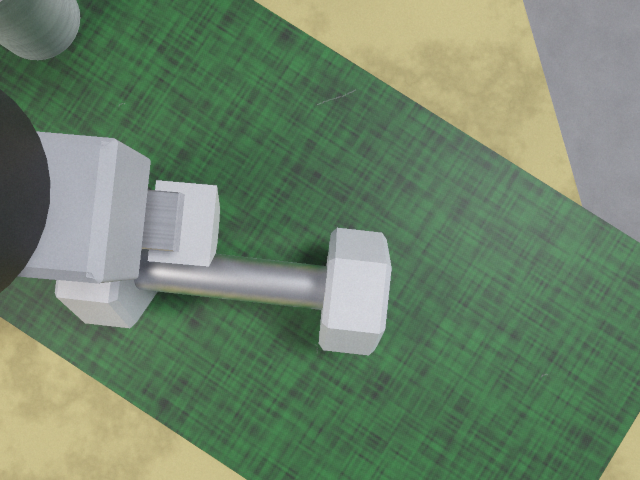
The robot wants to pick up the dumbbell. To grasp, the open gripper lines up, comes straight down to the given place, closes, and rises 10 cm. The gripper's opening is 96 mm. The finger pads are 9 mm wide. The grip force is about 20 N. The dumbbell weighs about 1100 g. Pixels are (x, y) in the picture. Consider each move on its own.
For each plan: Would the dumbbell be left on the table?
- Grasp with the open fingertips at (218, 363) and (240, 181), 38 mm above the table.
Yes.
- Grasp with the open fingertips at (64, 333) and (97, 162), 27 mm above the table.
Yes.
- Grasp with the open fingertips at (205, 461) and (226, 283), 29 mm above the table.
Yes.
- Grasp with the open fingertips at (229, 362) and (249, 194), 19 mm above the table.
No.
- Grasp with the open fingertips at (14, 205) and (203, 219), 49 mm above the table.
Yes.
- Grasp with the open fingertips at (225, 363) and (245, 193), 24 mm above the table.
No.
